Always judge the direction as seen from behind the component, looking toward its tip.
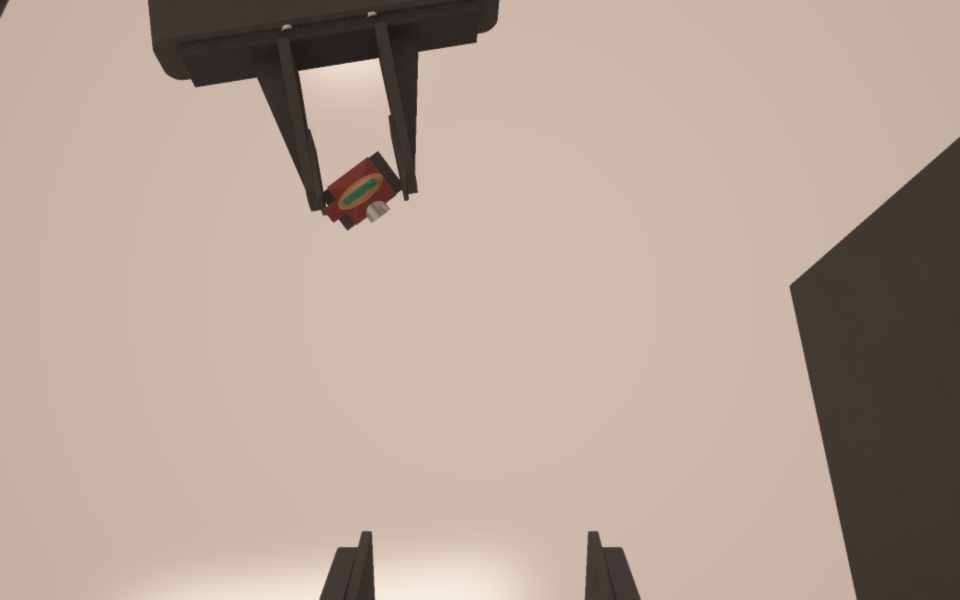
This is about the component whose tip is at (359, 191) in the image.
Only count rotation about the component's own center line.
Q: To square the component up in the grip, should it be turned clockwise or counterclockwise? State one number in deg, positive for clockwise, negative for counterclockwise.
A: -26.4
